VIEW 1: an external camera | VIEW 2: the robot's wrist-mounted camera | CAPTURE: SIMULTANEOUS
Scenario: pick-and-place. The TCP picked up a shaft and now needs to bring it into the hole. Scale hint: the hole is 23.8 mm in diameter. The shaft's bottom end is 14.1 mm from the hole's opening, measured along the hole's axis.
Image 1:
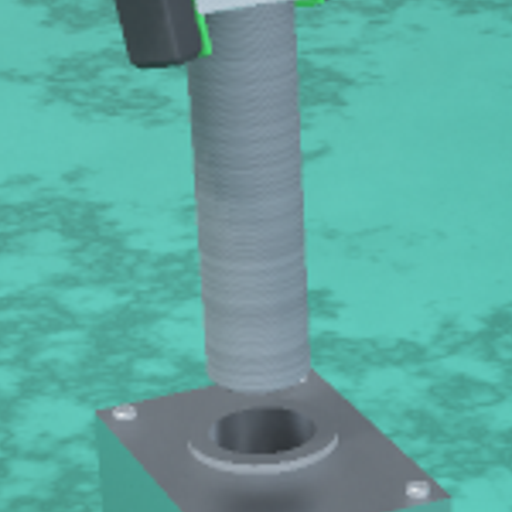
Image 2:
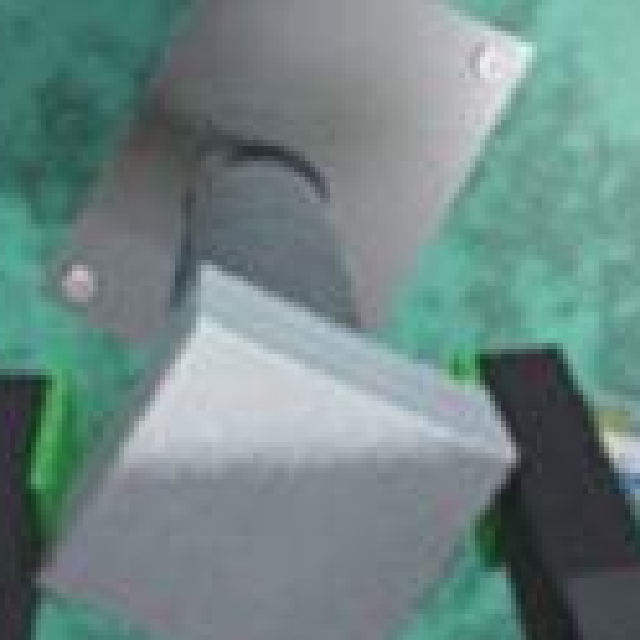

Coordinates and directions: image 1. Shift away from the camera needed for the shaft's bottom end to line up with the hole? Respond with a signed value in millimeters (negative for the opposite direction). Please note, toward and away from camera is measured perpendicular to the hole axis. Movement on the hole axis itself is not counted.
0
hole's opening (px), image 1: x=262, y=430
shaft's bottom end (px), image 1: x=259, y=373
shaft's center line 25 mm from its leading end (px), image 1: x=253, y=268
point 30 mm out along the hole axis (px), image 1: x=256, y=307
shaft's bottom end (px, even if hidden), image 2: x=257, y=231
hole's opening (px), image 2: x=255, y=210
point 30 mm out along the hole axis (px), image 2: x=257, y=258
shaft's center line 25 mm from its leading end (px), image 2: x=260, y=275
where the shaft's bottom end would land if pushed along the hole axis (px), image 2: x=257, y=210
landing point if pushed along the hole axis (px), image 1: x=262, y=431
